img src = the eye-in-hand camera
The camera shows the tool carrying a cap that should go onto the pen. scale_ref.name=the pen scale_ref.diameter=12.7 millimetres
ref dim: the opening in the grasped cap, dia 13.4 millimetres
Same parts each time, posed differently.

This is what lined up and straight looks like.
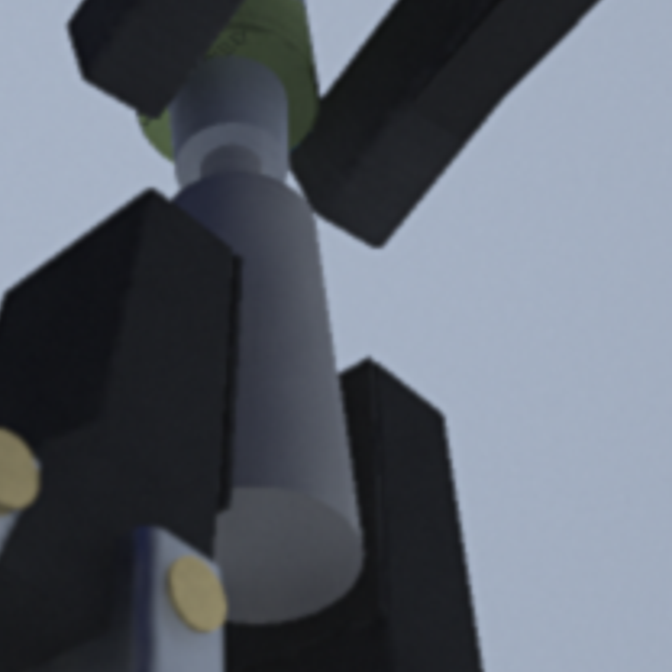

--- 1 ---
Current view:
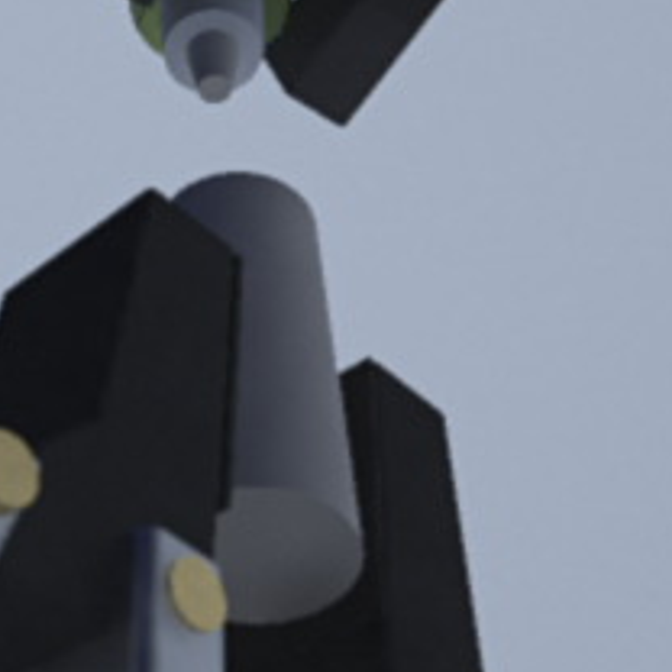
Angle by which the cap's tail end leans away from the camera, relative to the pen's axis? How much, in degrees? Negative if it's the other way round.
0
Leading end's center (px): (235, 234)
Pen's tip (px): (214, 89)
